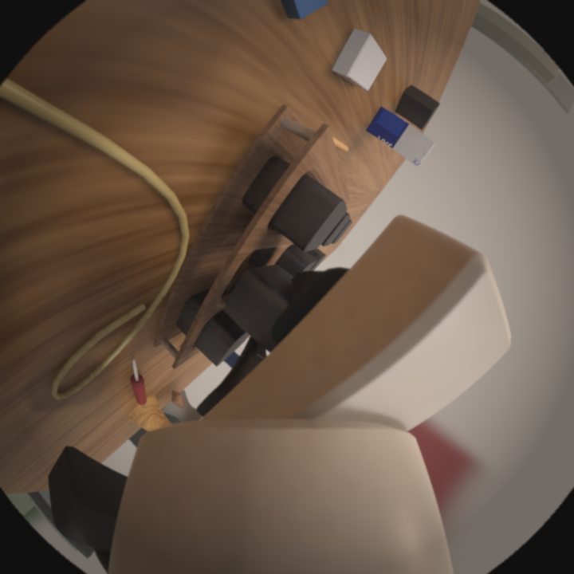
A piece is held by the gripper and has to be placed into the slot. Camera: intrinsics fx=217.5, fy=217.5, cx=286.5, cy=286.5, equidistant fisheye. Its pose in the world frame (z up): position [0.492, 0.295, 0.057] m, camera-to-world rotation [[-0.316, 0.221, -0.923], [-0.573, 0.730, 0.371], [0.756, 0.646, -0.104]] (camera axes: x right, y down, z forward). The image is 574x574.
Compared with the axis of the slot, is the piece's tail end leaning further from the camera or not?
no

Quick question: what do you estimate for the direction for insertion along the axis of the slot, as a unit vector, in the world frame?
[0.00, 0.00, -1.00]

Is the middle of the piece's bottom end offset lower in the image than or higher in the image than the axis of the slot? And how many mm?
lower, 5.9 mm

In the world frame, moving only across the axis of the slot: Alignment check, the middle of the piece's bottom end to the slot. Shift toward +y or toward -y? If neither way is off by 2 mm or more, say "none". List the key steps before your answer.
Move toward the bottom of the picture ≈ -5.9 mm, along [0.45, 0.90, 0.00]
Move further from the camera ≈ -0.8 mm, along [-0.90, 0.45, 0.00]
y: -5.9 × 0.9 + -0.8 × 0.45 = -5.7 mm
Answer: -y

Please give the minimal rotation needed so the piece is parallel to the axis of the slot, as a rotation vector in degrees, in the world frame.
[-4, -6, 0]

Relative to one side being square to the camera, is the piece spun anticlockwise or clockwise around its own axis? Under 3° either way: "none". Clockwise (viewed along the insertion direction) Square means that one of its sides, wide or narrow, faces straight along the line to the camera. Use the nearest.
anticlockwise

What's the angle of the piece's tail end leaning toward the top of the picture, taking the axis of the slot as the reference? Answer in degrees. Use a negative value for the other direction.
1
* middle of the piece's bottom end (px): (252, 286)
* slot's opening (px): (252, 272)
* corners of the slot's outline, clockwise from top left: (249, 252), (281, 247), (254, 285), (218, 303)
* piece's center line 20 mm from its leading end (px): (280, 309)
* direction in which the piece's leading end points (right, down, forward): [-0.76, -0.61, 0.22]
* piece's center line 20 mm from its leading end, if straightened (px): (279, 310)
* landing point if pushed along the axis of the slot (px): (246, 280)
